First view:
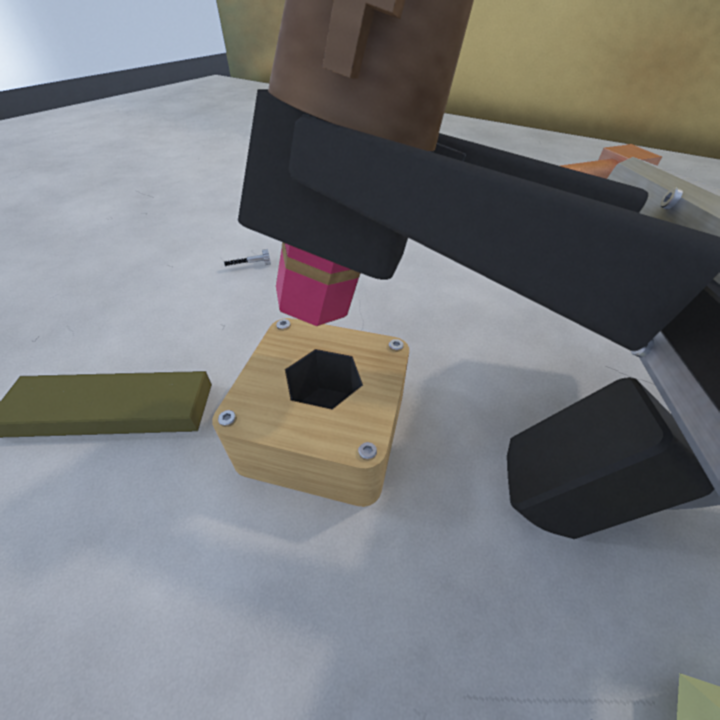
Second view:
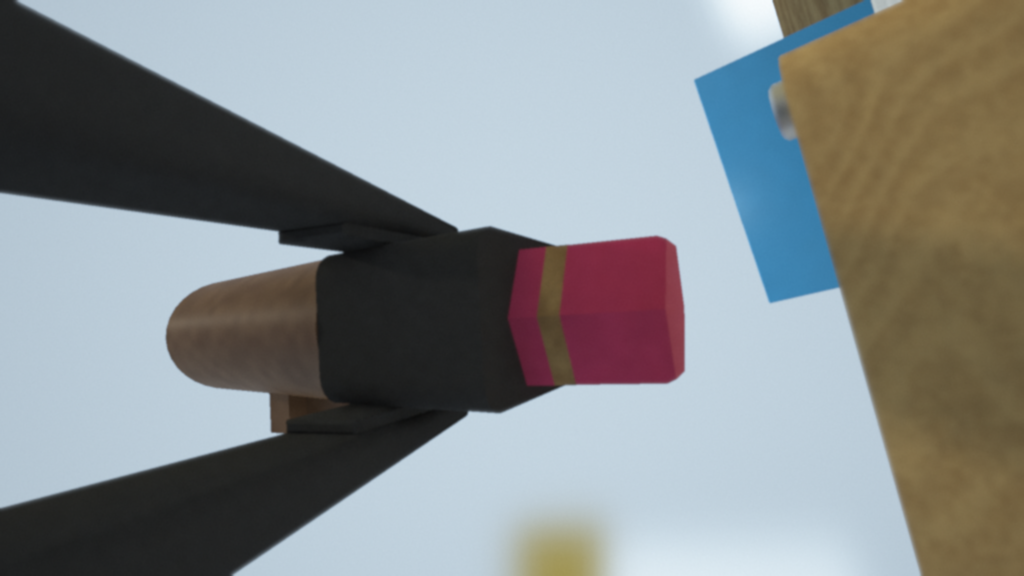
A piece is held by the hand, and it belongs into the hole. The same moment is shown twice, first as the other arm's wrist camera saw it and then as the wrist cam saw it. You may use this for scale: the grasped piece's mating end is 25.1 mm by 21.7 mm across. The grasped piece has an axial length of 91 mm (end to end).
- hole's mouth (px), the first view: (323, 377)
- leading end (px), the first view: (310, 303)
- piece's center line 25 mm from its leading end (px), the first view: (327, 230)
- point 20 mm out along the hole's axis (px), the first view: (319, 336)
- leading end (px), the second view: (676, 308)
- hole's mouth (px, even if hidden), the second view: (877, 323)
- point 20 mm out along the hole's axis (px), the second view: (716, 353)
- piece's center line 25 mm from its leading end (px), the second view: (526, 317)
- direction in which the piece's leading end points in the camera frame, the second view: [0.93, -0.07, -0.37]
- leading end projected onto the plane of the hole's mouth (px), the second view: (863, 263)
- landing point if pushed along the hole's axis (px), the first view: (316, 358)
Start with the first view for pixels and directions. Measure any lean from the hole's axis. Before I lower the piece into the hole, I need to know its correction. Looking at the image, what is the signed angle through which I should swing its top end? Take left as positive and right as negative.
16°
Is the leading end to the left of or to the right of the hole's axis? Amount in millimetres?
left, 1.6 mm
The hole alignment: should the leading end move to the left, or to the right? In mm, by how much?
right, 1.6 mm
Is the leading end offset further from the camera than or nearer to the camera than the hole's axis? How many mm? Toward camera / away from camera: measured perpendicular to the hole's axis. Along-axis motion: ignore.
further, 9.3 mm
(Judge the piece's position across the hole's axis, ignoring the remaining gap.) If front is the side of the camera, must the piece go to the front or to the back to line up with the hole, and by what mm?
To the front, 9.3 mm.
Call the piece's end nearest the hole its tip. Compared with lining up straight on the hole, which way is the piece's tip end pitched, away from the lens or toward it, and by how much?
Toward the lens, 4°
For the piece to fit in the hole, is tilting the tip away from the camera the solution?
Yes
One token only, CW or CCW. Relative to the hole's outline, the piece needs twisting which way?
CCW
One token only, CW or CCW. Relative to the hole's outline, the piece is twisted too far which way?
CW
